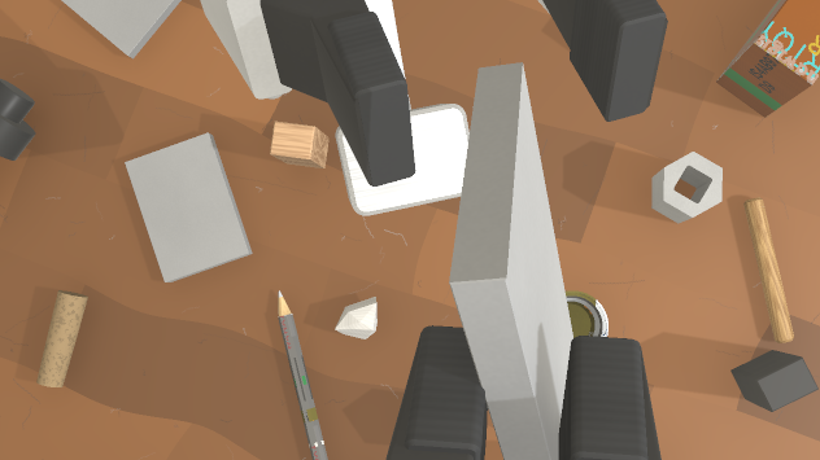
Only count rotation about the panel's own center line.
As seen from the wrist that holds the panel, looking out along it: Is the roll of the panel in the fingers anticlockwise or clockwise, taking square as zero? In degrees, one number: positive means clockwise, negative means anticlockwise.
-12.0

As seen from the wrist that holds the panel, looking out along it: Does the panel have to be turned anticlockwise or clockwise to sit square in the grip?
Clockwise

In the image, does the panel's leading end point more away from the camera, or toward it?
Away

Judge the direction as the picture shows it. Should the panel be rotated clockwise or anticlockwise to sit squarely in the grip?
Clockwise
